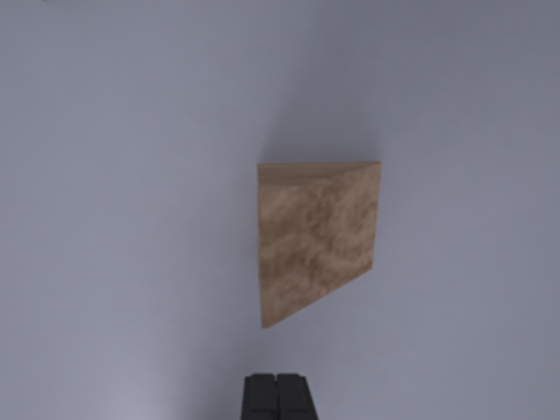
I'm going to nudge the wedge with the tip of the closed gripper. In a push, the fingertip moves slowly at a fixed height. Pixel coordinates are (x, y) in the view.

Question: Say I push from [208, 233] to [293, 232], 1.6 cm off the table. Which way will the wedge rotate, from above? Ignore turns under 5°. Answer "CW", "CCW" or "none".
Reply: none
